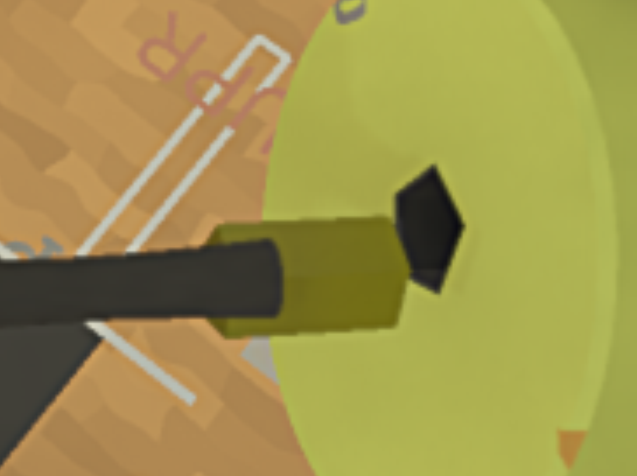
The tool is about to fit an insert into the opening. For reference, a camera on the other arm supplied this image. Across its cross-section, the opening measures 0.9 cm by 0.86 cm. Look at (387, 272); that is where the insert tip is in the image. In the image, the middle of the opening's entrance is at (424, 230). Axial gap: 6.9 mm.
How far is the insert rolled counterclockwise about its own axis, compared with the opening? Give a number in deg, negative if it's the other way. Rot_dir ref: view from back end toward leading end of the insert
0
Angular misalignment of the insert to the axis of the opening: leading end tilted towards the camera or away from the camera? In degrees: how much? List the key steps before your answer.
If it were straight, the insert would be seen about 58° from end-on
It's seen about 66° from end-on
Its back end leans 66 - 58 = 8° away from the camera, so its leading end points towards the camera
Answer: 8° towards
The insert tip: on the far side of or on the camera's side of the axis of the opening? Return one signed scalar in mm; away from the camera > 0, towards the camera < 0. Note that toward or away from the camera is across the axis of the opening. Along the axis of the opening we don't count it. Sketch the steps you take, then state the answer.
Leading end at (387, 272), opening at (424, 230)
Gap along the axis ≈ 6.9 mm
Pushed straight in, it lands at (472, 271)
Its miss has a component of 47.1 px towards the camera
Scale that way ≈ 8.05 px/mm
Offset = 47.1 / 8.05 = 5.9 mm
Answer: -5.9
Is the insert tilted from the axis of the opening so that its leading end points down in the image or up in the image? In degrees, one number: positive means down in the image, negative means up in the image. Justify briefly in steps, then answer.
Leading end at (387, 272)
20 mm back along its center line: (101, 288)
If it were straight, that would be at (114, 276)
The difference has a component of 12.9 px down in the image
At about 15.49 px/mm, that's 12.9 / 15.49 = 0.8 mm
Its back end leans asin(0.8 / 20) = 2° that way, so its leading end points up in the image
Answer: -2
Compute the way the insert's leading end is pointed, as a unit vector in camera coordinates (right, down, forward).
[0.98, -0.05, 0.20]
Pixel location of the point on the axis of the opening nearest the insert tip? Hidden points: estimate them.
(343, 230)
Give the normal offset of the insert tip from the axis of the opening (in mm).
6.6
